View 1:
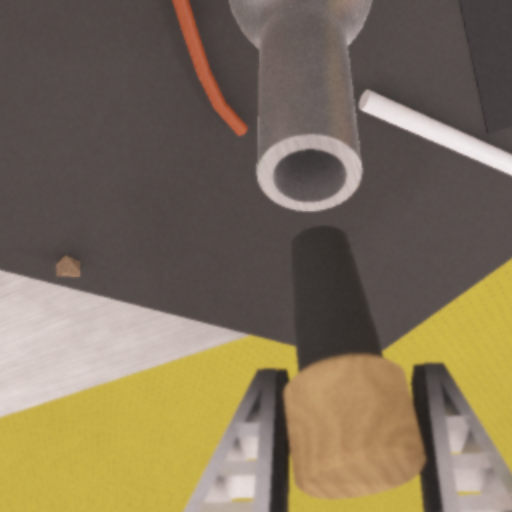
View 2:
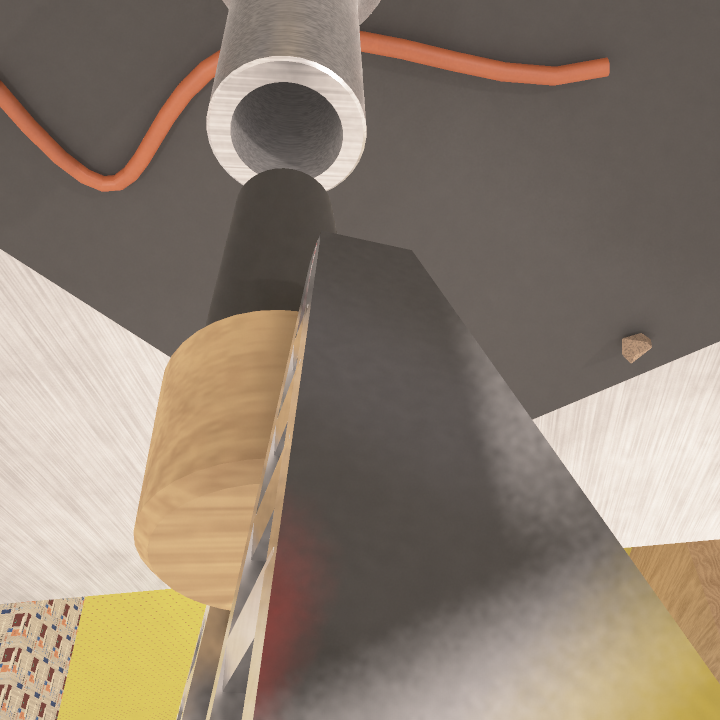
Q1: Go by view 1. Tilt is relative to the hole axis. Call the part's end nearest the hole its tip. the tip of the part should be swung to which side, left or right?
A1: right
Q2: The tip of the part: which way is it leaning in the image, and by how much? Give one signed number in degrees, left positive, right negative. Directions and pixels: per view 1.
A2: 5.5°
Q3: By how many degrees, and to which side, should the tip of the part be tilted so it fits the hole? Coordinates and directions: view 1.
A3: 5.5° to the right
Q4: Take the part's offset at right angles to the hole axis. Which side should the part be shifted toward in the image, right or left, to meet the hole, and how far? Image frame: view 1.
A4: Left, 1 mm
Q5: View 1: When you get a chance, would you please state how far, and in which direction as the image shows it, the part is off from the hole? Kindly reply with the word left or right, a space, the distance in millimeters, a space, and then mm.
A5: right 1 mm
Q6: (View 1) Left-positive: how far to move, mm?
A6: 1 mm
